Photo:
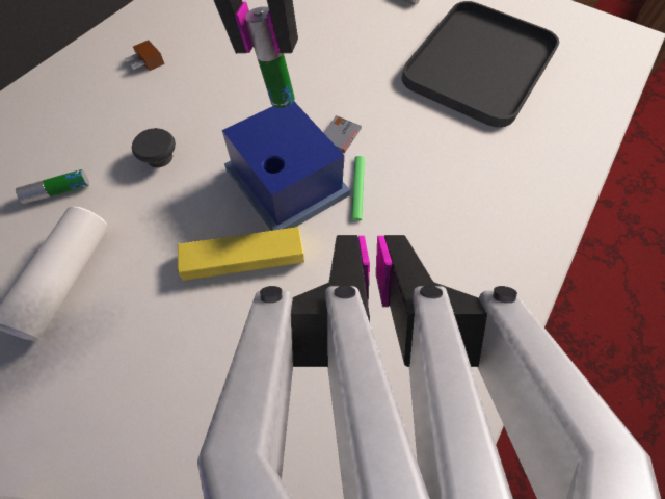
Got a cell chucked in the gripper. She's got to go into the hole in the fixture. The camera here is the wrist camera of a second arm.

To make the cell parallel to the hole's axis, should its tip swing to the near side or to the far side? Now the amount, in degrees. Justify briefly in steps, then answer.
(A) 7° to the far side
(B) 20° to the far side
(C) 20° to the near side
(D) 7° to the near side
Tip at (282, 100)
50 mm back along its center line: (258, 13)
If it were straight, that would be at (274, 18)
The difference has a component of 8.1 px to the far side
At about 1.3 px/mm, that's 8.1 / 1.3 = 6.2 mm
Its rear end leans asin(6.2 / 50) = 7° that way, so its tip points to the near side
Answer: A

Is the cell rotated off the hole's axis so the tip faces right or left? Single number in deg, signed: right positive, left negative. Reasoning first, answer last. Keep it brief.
Tip at (282, 100)
50 mm back along its center line: (258, 13)
If it were straight, that would be at (274, 18)
The difference has a component of 15.1 px left
At about 2.09 px/mm, that's 15.1 / 2.09 = 7.2 mm
Its rear end leans asin(7.2 / 50) = 8° that way, so its tip points right
Answer: 8

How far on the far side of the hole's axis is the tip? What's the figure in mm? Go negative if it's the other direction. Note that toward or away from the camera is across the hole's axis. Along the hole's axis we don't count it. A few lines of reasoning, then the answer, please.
Tip at (282, 100), hole at (273, 164)
Gap along the axis ≈ 65.6 mm
Pushed straight in, it lands at (290, 171)
Its miss has a component of 9.3 px to the near side
Scale that way ≈ 1.1 px/mm
Offset = 9.3 / 1.1 = 8.5 mm
Answer: -8.5
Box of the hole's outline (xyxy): [263, 156, 283, 172]
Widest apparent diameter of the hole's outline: 20 px
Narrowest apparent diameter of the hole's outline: 16 px
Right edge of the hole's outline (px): (283, 163)
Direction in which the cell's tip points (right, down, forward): [0.14, 0.55, 0.82]
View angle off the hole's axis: 40°
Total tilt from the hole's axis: 11°
